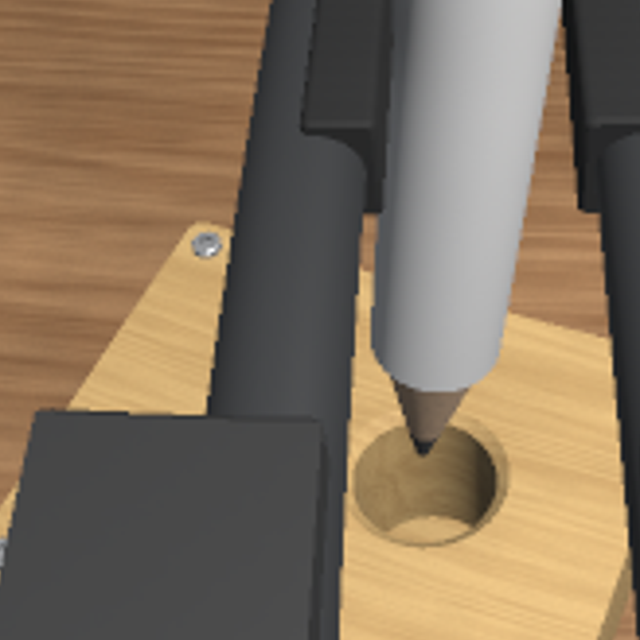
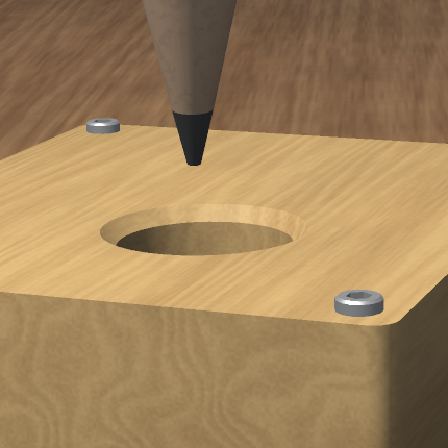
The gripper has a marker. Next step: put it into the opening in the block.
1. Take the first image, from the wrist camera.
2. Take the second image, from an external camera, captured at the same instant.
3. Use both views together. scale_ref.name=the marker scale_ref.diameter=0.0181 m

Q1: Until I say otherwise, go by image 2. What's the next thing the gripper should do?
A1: Tilt the marker's upper end 6° away from the camera, pivoting on its leading end. Then slide it straight in.
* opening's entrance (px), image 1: (424, 474)
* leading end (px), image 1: (422, 451)
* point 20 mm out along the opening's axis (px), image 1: (418, 406)
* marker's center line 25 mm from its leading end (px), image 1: (433, 359)
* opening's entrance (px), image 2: (204, 228)
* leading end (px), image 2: (194, 163)
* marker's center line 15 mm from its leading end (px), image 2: (191, 50)
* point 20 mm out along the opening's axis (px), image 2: (199, 76)
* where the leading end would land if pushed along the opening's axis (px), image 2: (196, 228)
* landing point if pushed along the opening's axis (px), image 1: (424, 479)

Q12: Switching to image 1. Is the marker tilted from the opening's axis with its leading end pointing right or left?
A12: left

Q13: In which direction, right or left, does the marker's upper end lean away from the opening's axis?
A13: right
